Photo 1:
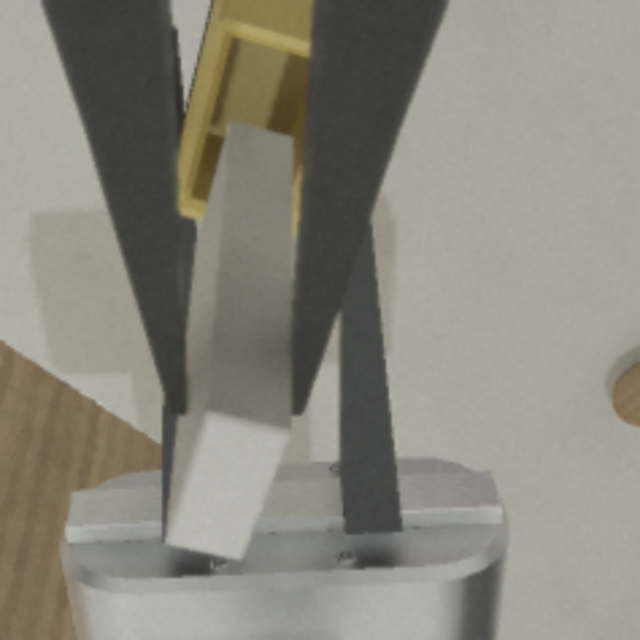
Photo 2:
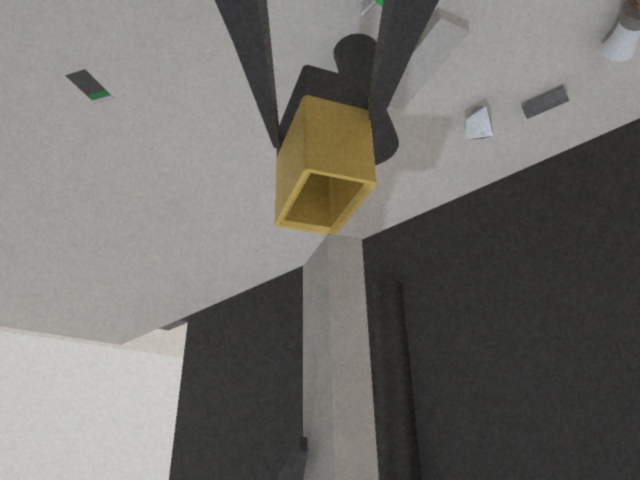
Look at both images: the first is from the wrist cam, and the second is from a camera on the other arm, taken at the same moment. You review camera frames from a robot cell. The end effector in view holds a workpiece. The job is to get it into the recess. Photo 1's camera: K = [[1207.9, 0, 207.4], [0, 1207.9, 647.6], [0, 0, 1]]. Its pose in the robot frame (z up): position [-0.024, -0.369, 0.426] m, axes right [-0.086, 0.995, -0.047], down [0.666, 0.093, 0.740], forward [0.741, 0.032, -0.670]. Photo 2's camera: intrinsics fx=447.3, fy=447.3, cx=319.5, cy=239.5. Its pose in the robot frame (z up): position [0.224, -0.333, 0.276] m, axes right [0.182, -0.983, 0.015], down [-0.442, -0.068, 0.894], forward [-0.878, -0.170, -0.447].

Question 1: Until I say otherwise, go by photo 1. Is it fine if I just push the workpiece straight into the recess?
Yes. It's lined up and straight, so push it straight in.

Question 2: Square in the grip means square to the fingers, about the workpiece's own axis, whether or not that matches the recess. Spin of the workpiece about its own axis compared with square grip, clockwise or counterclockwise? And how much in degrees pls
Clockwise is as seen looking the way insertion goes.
Clockwise, 15 degrees

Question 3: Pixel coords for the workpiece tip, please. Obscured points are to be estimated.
(243, 191)

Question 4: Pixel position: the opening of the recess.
(258, 138)

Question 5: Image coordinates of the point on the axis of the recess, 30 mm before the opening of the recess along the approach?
(254, 217)

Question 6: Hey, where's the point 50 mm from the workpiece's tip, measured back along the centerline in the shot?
(233, 349)

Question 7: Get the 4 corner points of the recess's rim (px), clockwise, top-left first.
(231, 39), (333, 68), (281, 226), (189, 201)

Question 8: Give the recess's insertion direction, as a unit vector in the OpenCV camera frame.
[0.05, -0.75, 0.66]

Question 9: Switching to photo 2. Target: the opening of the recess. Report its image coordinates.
(322, 206)

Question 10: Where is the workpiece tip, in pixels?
(330, 252)

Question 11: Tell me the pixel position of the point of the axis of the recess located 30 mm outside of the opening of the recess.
(324, 281)

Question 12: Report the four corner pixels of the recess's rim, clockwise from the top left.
(311, 175), (365, 186), (330, 231), (283, 223)

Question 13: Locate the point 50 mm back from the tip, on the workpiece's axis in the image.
(335, 404)

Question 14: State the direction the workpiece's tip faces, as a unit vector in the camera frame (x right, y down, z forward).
[-0.02, -0.89, 0.47]

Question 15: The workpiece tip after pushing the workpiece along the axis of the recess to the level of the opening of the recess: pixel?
(328, 205)

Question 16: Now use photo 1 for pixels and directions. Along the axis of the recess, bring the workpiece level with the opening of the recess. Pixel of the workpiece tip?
(246, 142)
